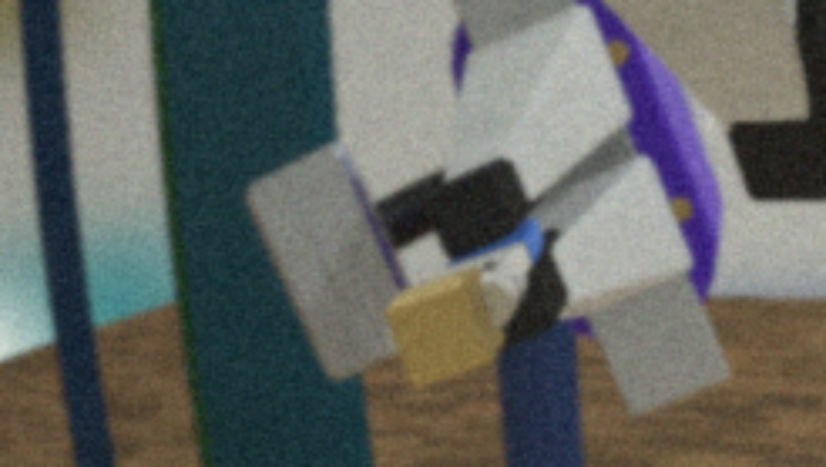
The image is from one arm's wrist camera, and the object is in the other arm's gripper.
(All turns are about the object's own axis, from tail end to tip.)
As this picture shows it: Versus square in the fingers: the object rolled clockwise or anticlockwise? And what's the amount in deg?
Clockwise, 5 degrees

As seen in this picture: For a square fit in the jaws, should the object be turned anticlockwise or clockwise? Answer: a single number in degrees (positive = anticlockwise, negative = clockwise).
5

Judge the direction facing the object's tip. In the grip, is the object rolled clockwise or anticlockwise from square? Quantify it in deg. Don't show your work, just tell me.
Clockwise, 5 degrees
